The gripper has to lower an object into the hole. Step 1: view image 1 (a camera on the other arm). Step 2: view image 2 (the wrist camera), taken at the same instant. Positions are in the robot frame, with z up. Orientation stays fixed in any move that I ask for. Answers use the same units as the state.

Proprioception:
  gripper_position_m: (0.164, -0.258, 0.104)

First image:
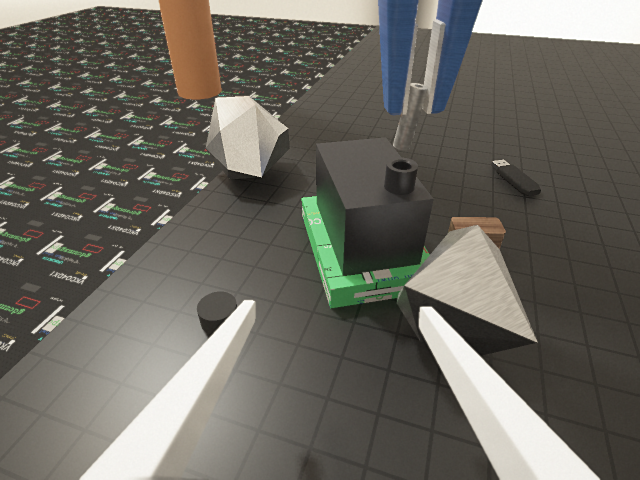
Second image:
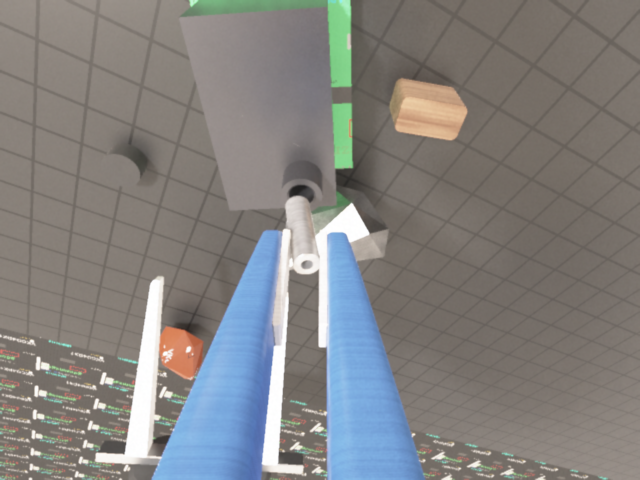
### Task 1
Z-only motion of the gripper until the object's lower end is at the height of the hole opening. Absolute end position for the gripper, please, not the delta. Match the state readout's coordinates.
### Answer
(0.164, -0.258, 0.095)

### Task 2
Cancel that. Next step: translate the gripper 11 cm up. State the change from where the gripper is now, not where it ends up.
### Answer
(0.000, 0.000, 0.110)
